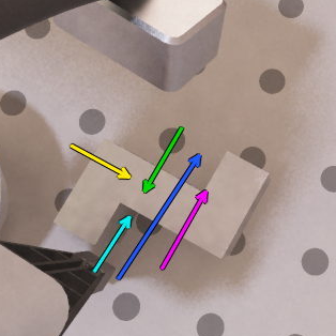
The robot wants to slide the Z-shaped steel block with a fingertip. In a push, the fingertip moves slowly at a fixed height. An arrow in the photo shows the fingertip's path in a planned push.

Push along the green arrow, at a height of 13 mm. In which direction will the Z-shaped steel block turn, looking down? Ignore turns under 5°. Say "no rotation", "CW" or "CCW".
CCW
